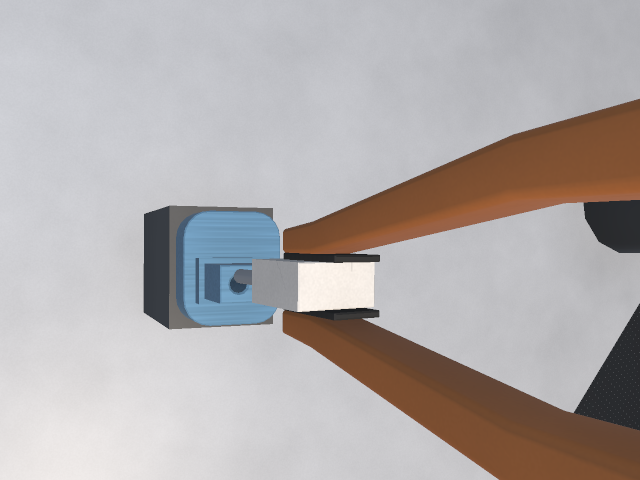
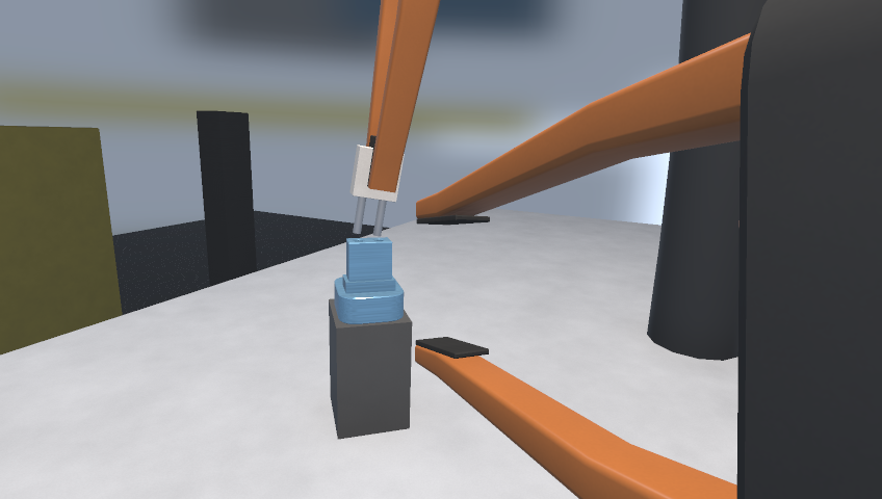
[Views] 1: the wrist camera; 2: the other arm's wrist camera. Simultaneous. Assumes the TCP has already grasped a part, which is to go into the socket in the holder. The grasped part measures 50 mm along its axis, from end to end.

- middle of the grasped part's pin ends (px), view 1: [256, 275]
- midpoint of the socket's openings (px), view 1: [255, 283]
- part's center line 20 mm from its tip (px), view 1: [285, 279]
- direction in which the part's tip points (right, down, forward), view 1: [-0.53, -0.01, 0.85]
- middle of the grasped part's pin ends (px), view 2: [366, 234]
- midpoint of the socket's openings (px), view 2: [369, 240]
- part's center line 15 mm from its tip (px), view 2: [370, 209]
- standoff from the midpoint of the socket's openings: 3 mm
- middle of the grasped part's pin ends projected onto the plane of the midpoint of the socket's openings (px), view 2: [366, 238]
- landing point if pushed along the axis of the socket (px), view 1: [253, 275]

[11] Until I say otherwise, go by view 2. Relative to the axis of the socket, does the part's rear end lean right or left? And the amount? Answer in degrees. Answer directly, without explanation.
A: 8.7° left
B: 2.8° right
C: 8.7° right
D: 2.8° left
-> C

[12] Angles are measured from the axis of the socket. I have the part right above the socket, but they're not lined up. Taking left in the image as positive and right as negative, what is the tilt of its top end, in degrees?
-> -8.7°

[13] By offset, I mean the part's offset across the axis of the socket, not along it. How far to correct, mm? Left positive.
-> -1 mm

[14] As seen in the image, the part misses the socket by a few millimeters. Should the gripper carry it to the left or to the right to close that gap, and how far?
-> To the right, 1 mm

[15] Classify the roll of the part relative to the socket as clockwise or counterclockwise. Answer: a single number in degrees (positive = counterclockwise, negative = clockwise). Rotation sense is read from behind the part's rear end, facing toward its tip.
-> 0.0

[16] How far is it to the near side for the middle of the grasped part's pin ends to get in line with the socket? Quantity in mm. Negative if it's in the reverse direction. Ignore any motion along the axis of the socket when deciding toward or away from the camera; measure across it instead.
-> 3

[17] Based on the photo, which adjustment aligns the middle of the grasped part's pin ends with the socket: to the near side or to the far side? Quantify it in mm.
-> 3 mm to the near side

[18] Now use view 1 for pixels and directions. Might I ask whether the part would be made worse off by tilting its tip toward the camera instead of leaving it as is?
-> Yes
